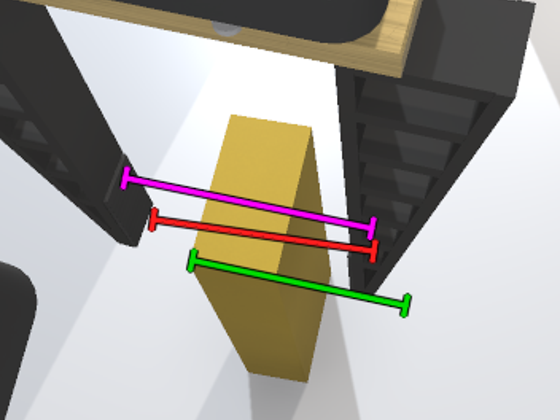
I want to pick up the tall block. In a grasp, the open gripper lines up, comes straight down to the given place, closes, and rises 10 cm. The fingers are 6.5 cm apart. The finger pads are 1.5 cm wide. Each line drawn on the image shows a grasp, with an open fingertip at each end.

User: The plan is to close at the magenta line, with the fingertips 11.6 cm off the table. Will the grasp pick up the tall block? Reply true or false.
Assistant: false
